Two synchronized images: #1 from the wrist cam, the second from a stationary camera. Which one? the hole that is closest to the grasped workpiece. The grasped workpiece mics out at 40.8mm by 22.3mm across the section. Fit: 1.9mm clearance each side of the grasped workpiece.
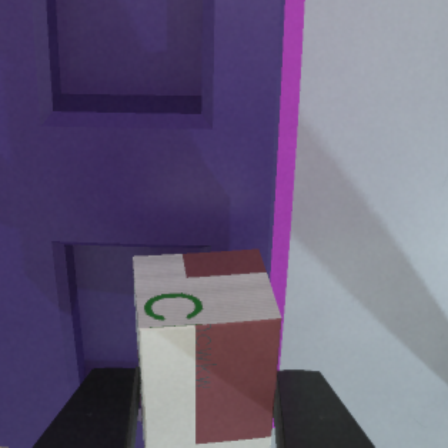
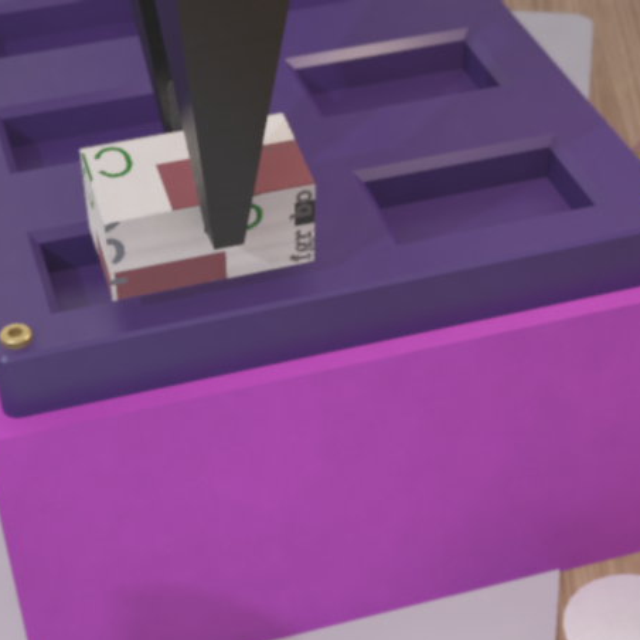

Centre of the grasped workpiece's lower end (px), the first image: [195, 338]
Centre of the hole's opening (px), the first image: [135, 341]
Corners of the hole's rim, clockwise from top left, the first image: [62, 250], [200, 254], [199, 416], [81, 412]
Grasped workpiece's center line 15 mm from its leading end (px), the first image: [205, 393]
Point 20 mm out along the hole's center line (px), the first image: [126, 410]
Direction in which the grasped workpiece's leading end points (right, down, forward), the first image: [-0.14, -0.35, 0.93]
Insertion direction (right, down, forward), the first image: [0.00, -0.35, 0.94]
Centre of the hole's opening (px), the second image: [153, 249]
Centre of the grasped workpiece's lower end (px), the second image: [200, 244]
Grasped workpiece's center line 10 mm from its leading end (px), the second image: [198, 206]
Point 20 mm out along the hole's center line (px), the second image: [144, 167]
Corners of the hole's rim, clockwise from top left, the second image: [37, 235], [240, 197], [273, 263], [58, 306]
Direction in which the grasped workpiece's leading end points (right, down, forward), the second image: [-0.02, 0.66, 0.75]
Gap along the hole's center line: 7.7 mm
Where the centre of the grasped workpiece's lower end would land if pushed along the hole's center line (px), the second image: [203, 275]
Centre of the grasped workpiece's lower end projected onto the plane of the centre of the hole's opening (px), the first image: [196, 313]

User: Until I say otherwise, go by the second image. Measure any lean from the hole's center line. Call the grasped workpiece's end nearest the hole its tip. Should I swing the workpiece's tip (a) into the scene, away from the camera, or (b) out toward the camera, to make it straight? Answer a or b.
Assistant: b

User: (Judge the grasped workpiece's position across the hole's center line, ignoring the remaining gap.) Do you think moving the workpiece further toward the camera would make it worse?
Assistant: Yes

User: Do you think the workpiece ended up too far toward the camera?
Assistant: Yes

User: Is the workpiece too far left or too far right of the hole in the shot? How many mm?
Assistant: Right, 9.7 mm

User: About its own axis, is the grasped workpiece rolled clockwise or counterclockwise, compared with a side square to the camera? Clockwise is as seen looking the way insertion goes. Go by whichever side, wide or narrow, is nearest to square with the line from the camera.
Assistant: Counterclockwise
